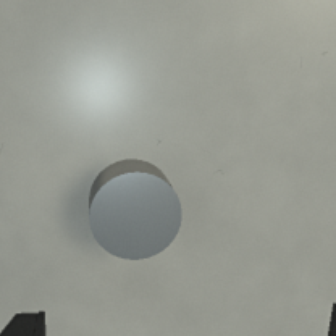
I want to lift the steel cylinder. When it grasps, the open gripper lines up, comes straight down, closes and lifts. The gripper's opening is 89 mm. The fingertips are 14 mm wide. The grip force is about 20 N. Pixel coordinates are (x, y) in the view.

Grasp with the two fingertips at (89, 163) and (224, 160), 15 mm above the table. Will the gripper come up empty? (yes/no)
yes
